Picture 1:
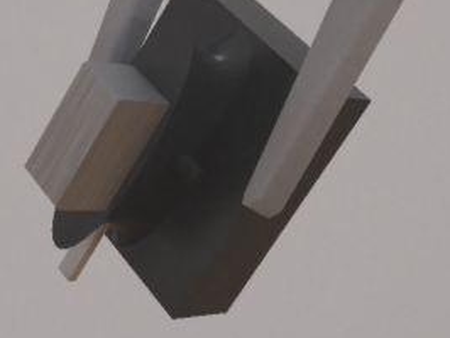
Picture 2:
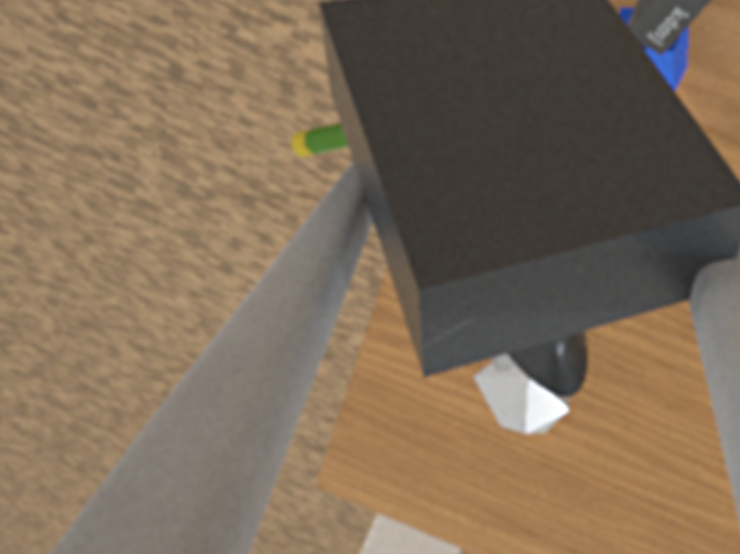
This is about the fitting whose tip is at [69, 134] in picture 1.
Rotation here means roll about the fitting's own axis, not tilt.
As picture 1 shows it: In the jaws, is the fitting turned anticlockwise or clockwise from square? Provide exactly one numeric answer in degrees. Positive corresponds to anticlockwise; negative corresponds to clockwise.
-23
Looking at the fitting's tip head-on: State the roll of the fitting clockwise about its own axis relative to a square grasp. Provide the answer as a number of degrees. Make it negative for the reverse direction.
23
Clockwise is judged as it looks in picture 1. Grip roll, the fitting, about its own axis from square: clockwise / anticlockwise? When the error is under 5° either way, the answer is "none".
Clockwise
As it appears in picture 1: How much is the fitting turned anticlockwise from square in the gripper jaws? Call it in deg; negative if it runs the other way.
-23
